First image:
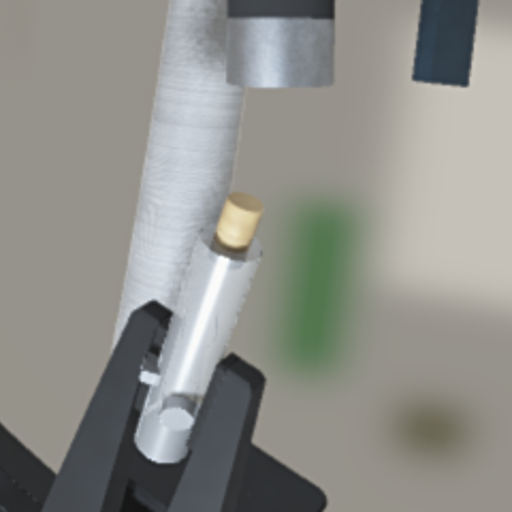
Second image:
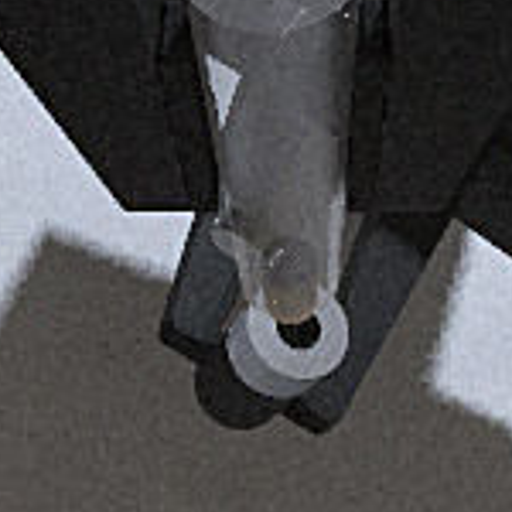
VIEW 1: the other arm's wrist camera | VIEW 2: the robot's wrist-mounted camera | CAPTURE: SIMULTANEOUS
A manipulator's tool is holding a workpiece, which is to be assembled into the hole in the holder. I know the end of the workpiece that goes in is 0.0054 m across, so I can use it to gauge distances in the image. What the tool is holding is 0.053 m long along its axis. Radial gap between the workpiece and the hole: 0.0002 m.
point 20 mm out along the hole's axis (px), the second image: (367, 261)
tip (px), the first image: (246, 201)
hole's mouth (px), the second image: (298, 327)
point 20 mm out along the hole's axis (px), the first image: (277, 239)
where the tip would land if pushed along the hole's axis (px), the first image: (246, 78)
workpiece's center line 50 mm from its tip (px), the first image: (164, 433)
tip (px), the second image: (290, 300)
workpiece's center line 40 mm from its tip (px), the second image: (278, 83)
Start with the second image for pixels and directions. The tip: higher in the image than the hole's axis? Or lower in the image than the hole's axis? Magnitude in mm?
lower, 4.5 mm
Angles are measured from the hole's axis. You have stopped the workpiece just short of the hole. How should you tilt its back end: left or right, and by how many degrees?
Right, 22°
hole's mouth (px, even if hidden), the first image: (279, 83)
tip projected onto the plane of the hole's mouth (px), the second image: (240, 354)
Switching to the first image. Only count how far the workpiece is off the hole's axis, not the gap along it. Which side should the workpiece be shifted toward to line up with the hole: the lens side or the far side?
the lens side
